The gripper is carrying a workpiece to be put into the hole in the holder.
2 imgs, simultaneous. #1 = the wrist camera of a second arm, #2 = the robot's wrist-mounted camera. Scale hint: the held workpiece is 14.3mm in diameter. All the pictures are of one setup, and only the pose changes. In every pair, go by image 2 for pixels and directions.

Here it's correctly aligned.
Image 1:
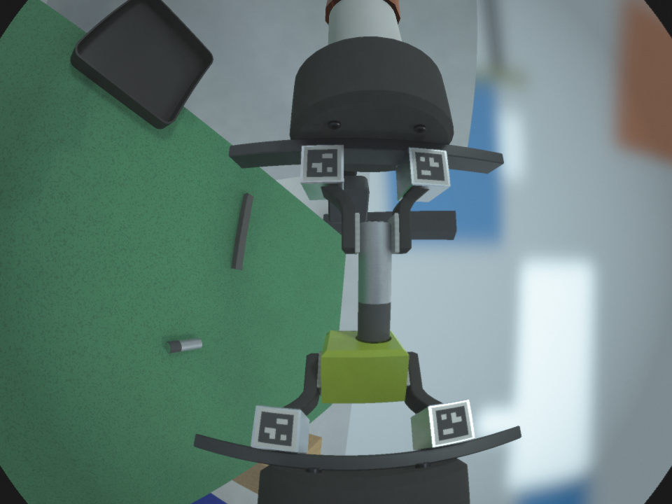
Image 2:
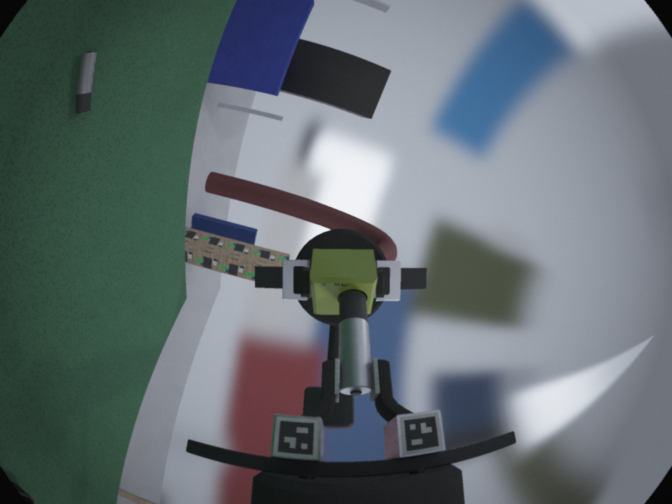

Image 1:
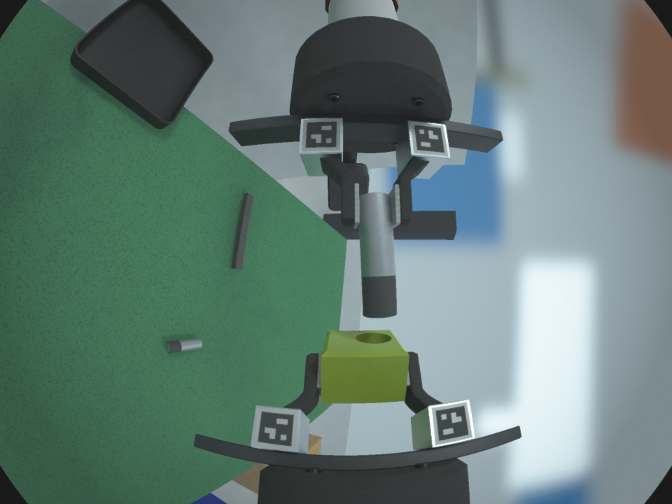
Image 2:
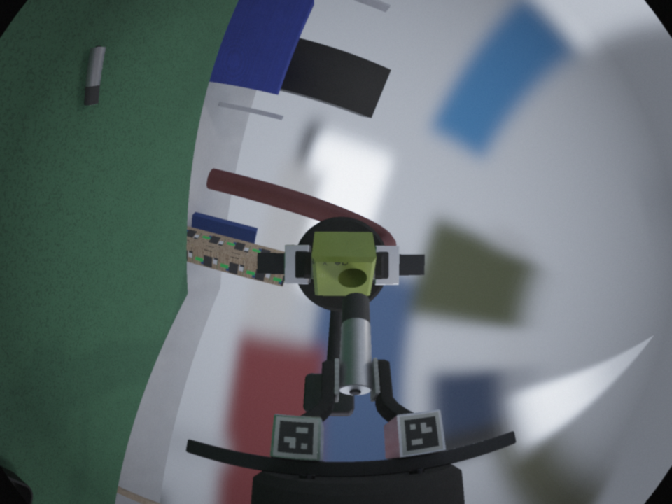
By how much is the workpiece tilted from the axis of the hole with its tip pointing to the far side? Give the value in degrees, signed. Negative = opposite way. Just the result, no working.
3
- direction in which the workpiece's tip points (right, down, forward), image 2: [0.05, -0.64, 0.77]

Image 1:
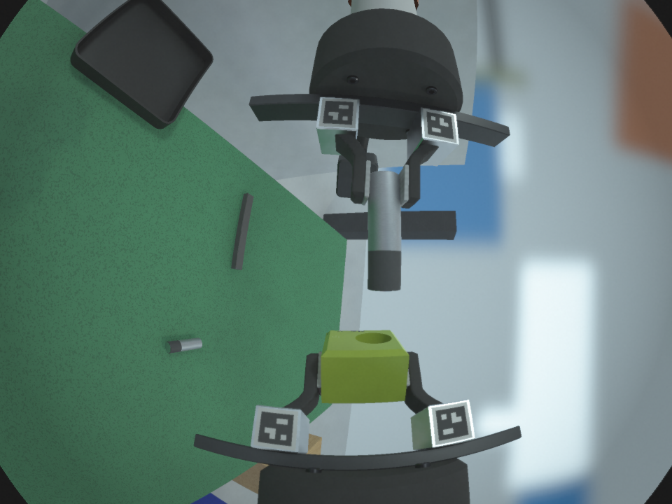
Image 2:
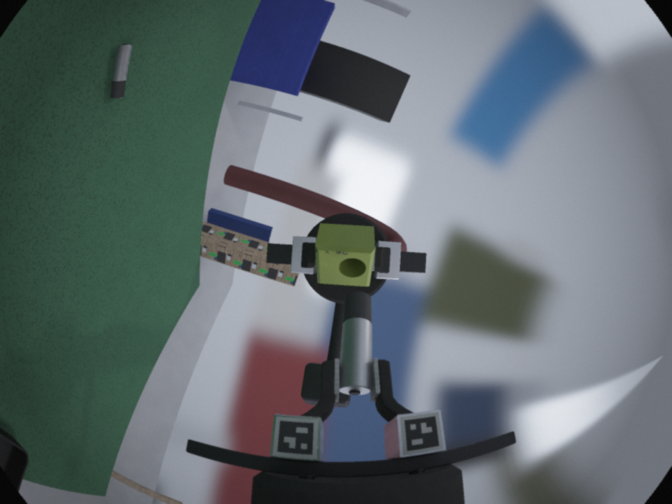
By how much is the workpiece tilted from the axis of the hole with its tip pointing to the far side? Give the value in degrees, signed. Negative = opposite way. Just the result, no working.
0
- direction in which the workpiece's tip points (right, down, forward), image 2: [0.08, -0.66, 0.75]

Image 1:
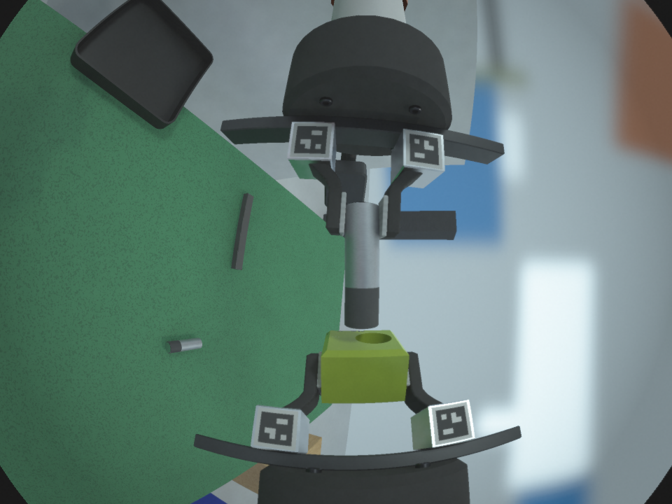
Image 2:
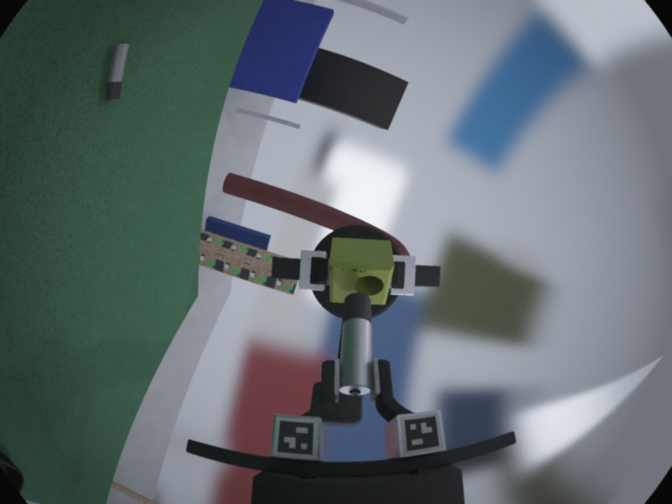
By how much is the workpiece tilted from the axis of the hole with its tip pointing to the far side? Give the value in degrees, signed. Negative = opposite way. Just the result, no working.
0
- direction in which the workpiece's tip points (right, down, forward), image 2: [0.07, -0.64, 0.77]

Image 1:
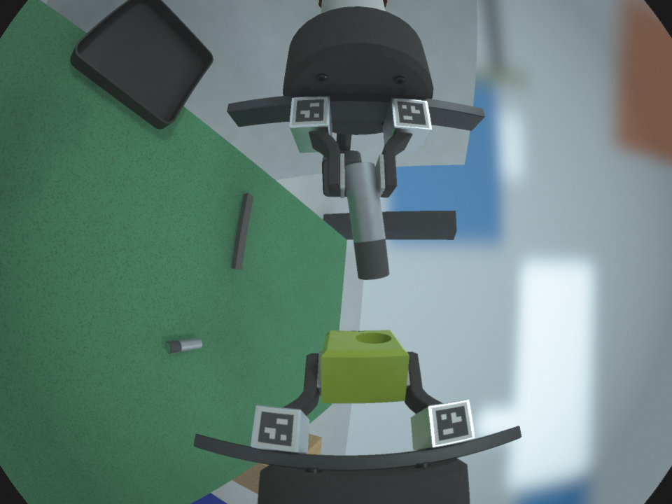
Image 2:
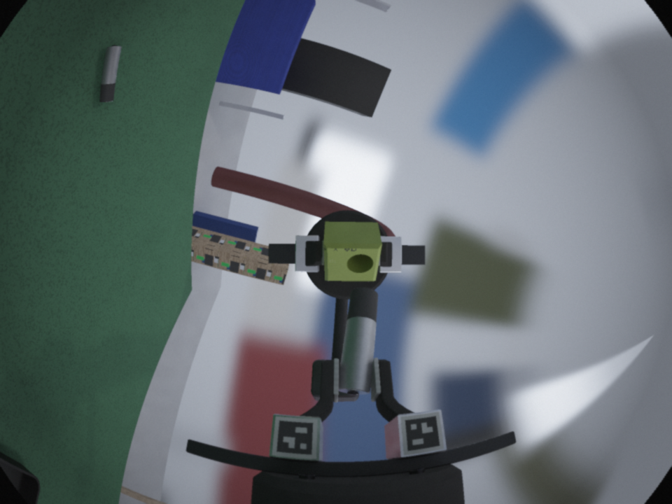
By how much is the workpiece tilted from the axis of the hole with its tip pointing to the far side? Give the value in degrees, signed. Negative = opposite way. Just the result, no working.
-6
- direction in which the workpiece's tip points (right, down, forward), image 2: [0.15, -0.76, 0.64]

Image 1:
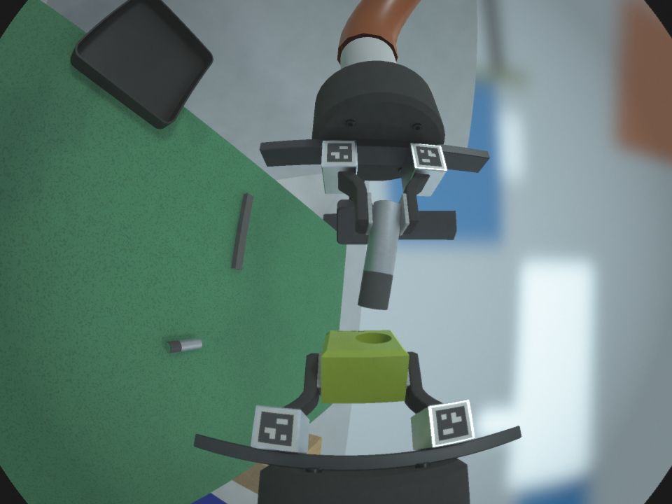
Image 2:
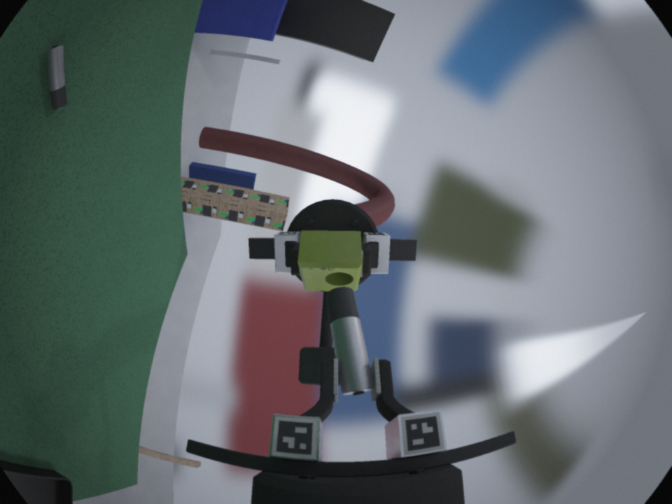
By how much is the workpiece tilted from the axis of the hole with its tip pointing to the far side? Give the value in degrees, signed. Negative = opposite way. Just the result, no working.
4
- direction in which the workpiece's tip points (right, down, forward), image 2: [-0.15, -0.78, 0.61]
